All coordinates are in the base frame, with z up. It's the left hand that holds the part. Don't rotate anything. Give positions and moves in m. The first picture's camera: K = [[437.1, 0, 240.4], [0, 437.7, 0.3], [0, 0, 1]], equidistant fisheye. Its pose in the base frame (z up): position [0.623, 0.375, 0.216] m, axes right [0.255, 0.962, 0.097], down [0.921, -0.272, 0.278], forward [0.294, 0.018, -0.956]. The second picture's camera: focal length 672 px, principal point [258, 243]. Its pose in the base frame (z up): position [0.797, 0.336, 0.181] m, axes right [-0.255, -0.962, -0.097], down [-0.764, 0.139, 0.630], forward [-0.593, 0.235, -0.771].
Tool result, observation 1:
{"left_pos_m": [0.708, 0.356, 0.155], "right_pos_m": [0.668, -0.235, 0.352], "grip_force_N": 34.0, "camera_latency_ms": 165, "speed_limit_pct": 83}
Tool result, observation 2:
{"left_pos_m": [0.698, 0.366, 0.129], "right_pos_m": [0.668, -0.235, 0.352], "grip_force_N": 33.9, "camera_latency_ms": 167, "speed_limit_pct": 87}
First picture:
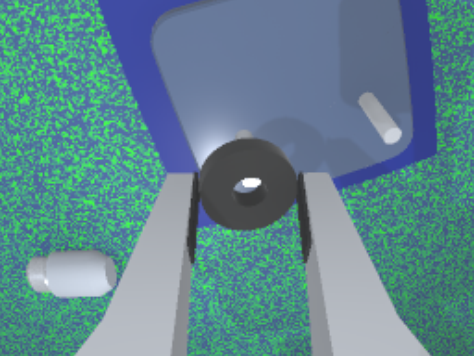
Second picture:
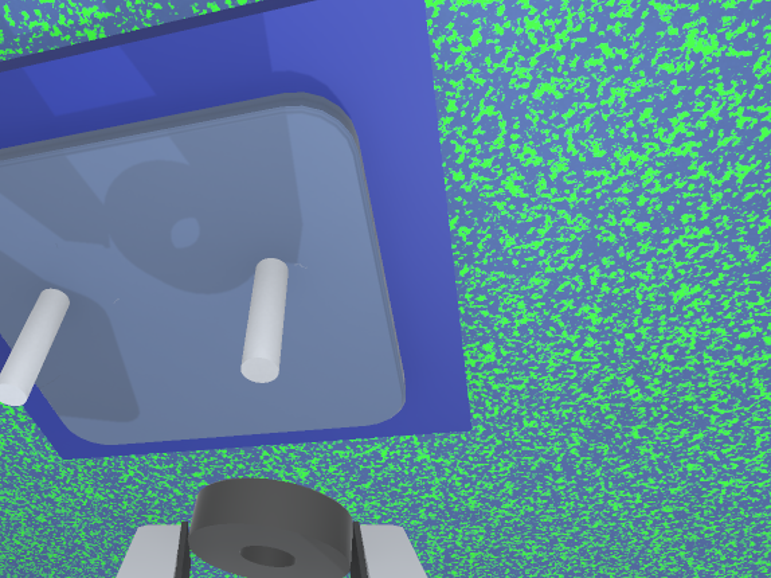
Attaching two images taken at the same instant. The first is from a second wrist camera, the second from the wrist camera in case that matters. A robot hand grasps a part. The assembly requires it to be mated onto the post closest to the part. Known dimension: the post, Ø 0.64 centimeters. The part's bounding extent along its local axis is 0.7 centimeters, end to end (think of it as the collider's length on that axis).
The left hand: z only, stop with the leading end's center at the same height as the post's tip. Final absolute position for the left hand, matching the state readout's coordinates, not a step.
[0.698, 0.366, 0.112]

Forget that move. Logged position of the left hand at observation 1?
[0.708, 0.356, 0.155]

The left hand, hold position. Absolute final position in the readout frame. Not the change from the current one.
[0.698, 0.366, 0.129]
